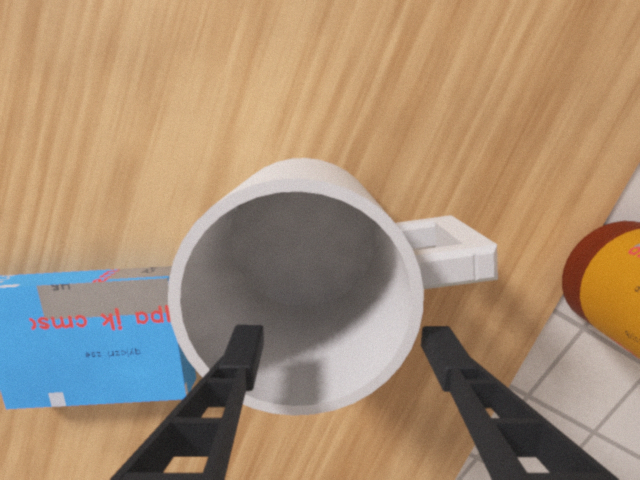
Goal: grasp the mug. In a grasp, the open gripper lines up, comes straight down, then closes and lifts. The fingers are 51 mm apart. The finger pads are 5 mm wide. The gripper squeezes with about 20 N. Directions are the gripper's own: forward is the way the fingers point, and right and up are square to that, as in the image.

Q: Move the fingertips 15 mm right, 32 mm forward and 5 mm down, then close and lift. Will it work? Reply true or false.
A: true

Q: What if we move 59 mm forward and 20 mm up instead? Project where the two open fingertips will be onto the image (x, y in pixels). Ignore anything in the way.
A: (278, 231) and (391, 232)

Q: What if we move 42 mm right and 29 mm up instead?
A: (399, 250) and (564, 251)
